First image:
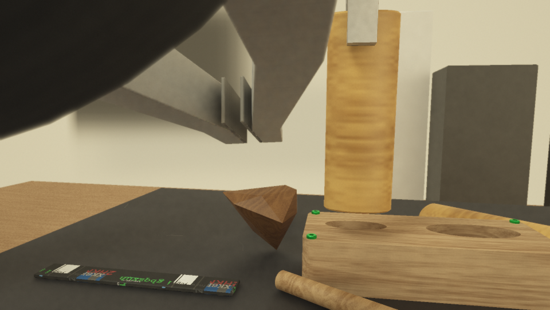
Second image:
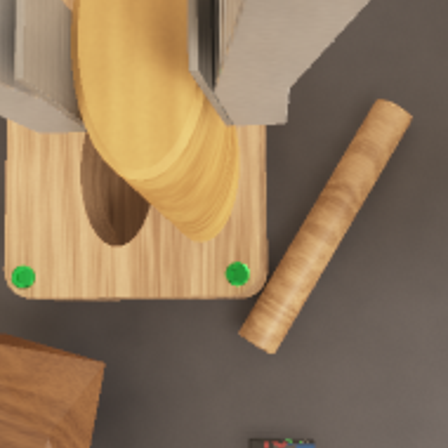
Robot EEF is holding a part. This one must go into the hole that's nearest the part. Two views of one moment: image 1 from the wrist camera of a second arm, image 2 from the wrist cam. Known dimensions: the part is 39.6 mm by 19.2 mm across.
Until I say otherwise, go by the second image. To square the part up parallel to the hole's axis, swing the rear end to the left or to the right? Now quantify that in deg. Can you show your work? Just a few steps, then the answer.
Tip at [200, 161]
50 mm back along its center line: [181, 122]
If it were straight, that would be at [167, 123]
The difference has a component of 14.5 px to the right
At about 5.05 px/mm, that's 14.5 / 5.05 = 2.9 mm
Its rear end leans asin(2.9 / 50) = 3° that way, so its tip points to the left
Answer: 3° left
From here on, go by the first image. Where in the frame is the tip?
[357, 209]
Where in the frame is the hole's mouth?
[355, 224]
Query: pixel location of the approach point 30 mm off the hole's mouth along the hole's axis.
[357, 180]
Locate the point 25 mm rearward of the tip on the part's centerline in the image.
[358, 168]
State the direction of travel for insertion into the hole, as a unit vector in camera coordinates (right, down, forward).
[-0.01, 0.99, 0.11]
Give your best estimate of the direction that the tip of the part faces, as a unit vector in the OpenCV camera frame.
[0.00, 0.99, 0.17]
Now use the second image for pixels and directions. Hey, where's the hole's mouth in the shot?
[117, 169]
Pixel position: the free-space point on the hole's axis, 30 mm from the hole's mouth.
[90, 151]
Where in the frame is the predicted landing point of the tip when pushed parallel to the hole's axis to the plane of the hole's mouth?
[208, 171]
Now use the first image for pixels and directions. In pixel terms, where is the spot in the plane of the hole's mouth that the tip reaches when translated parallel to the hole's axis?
[356, 236]
